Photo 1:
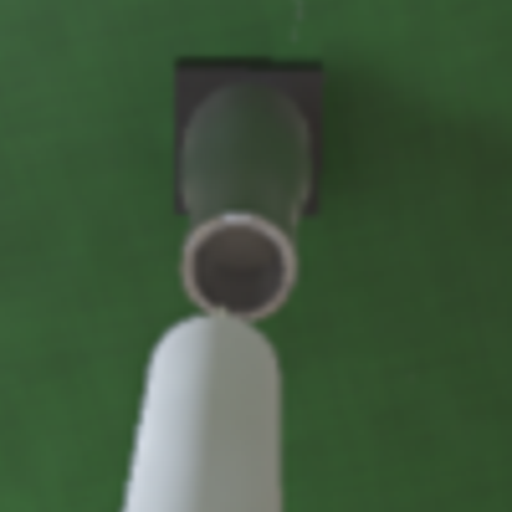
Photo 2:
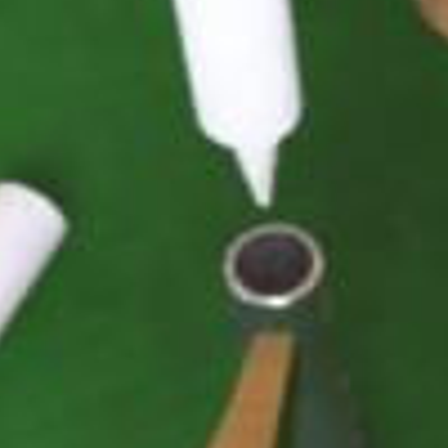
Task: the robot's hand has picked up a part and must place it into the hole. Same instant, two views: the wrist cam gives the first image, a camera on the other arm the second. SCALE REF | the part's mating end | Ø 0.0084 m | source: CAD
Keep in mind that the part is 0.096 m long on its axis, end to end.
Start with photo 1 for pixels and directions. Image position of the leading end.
x=219, y=314
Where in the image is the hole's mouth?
x=238, y=270
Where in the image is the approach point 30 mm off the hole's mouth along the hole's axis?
x=233, y=344
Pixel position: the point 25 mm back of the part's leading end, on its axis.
x=214, y=386
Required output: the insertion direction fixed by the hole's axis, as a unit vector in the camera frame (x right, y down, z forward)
[0.00, -0.38, 0.92]
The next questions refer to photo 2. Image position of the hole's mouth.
x=273, y=262
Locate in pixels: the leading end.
x=264, y=202
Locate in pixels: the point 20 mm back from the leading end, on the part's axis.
x=250, y=114
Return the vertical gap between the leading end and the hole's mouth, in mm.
18
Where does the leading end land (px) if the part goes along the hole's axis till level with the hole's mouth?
x=275, y=272
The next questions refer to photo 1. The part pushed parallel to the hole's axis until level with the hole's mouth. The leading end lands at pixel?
x=224, y=271
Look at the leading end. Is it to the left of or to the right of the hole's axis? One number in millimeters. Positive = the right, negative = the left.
-2
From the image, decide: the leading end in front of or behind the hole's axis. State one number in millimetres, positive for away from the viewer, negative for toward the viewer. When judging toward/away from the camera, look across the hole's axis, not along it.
0
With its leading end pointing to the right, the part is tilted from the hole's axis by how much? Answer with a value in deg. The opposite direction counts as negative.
-0.4
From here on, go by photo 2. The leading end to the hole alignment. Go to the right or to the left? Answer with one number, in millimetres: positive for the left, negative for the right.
0
